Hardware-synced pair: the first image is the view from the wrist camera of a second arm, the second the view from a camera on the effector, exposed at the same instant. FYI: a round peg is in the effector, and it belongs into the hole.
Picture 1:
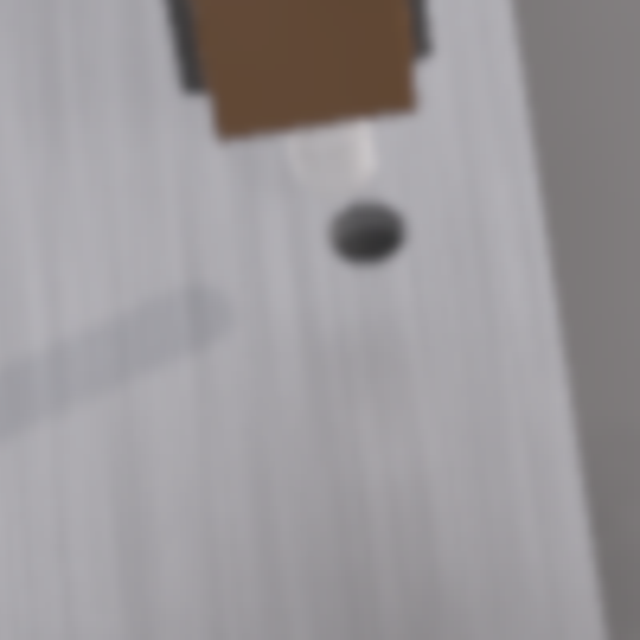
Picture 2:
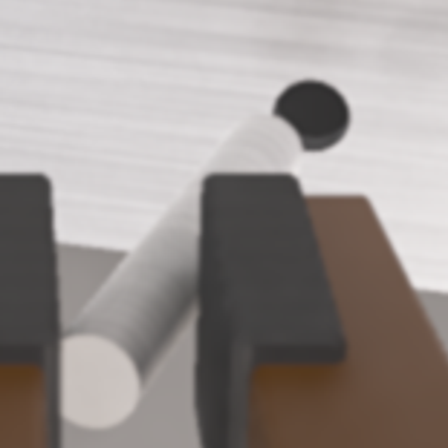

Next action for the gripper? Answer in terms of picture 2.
Tilt the round peg's rear end 8 degrees to the right, pivoting on its tip. Move the round peg 2.4 mm to the right and 1.1 mm away from the viewer. Then push it straight in.
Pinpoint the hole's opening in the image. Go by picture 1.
(367, 233)
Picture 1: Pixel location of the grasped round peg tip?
(333, 163)
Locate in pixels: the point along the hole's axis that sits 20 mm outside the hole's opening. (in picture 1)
(341, 49)
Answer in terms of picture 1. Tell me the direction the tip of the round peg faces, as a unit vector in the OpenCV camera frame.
[0.02, 0.37, 0.93]
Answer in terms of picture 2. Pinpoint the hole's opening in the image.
(311, 116)
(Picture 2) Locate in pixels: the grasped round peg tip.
(263, 152)
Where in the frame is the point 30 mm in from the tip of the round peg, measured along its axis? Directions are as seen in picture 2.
(134, 323)
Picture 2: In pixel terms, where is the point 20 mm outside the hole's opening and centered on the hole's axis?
(281, 230)
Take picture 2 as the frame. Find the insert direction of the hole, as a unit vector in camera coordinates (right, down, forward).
[0.21, -0.36, 0.91]
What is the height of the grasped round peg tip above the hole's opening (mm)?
11.2 mm
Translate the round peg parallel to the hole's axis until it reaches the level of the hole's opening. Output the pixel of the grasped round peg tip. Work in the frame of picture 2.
(280, 92)
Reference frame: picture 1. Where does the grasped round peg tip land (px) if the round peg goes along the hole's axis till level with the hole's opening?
(348, 262)
